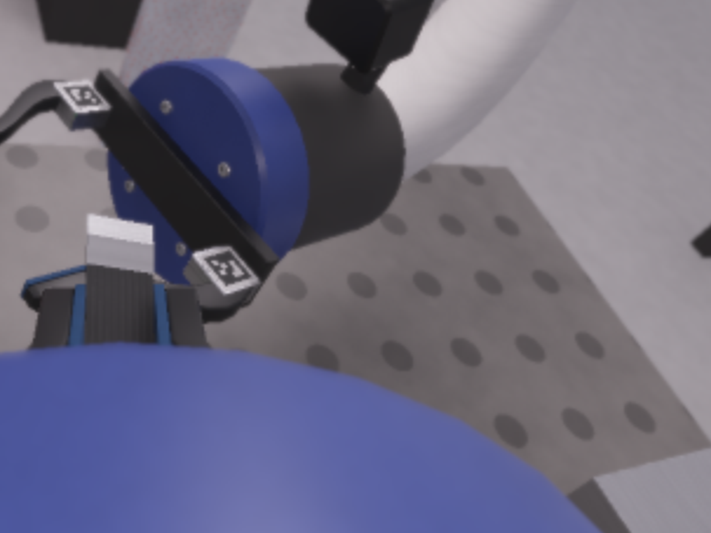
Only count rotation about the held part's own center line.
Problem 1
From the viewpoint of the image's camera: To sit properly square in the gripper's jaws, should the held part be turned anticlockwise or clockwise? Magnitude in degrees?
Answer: anticlockwise, 19 degrees
